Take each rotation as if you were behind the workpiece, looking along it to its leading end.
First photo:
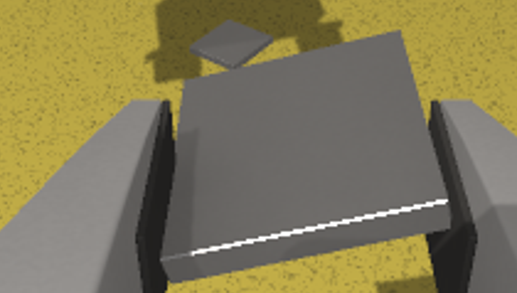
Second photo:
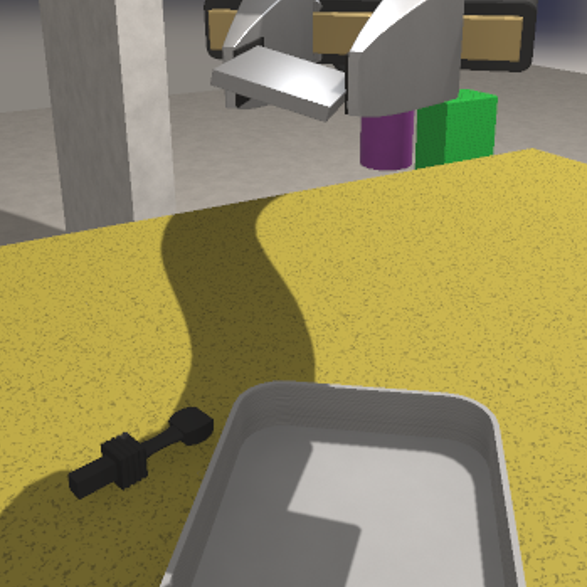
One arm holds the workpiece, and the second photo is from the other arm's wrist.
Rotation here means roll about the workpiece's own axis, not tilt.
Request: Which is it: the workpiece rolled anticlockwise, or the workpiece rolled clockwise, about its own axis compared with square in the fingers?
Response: anticlockwise
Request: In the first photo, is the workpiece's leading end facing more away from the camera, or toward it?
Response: away
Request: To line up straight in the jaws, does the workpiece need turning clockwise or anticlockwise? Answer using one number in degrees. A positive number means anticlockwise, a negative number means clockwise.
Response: -15
